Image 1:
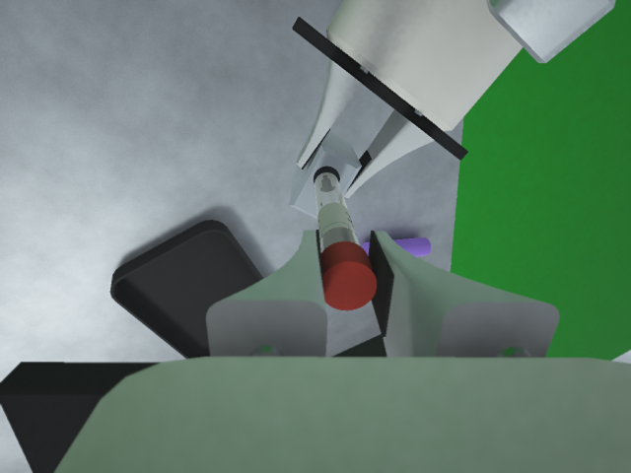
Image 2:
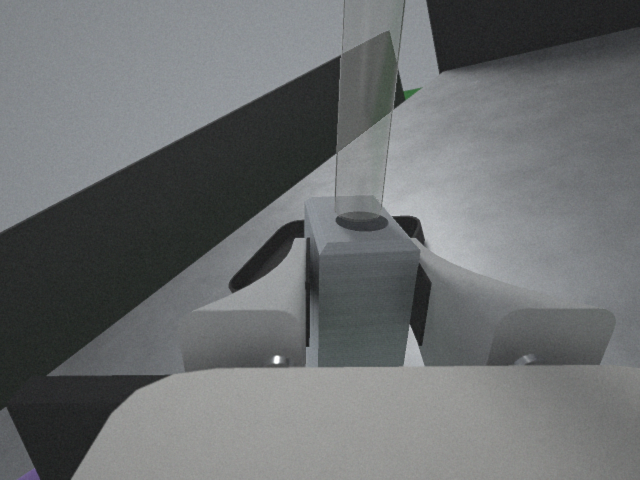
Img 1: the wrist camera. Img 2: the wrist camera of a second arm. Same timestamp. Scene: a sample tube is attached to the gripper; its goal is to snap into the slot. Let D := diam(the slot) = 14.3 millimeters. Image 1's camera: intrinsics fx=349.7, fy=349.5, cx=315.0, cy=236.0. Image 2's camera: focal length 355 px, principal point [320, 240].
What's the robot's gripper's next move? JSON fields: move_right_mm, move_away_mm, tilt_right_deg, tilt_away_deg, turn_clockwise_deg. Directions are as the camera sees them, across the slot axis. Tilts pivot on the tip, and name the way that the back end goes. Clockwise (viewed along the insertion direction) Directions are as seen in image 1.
{"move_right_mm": 0.4, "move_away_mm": -2.1, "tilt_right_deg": -1, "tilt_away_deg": 2, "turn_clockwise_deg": 0}
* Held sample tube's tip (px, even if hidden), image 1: [326, 183]
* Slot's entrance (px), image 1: [326, 179]
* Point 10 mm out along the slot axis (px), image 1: [327, 185]
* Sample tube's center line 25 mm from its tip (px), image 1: [329, 198]
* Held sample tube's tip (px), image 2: [357, 213]
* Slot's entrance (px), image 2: [361, 220]
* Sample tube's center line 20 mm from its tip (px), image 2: [363, 138]
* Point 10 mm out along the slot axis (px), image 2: [364, 184]
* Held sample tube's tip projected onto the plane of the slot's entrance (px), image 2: [357, 218]
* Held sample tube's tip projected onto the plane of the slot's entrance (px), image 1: [326, 183]
